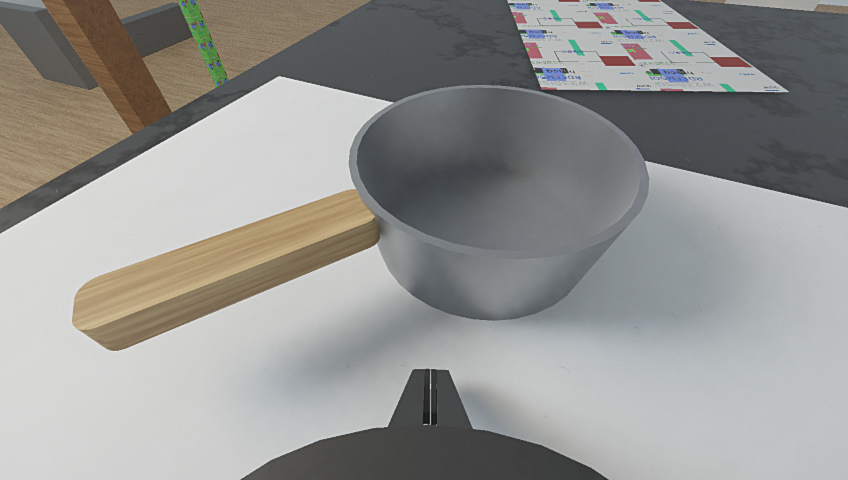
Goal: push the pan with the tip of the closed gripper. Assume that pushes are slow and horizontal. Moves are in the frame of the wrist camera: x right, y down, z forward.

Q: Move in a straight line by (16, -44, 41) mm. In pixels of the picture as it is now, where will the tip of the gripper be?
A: (462, 252)

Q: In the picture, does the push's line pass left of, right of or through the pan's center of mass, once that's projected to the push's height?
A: Through it

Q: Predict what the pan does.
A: It slides along with almost no turn.

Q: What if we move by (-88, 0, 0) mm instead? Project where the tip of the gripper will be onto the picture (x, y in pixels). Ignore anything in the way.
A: (196, 374)

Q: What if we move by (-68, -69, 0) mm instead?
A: (250, 190)

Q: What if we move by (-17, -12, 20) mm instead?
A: (390, 328)
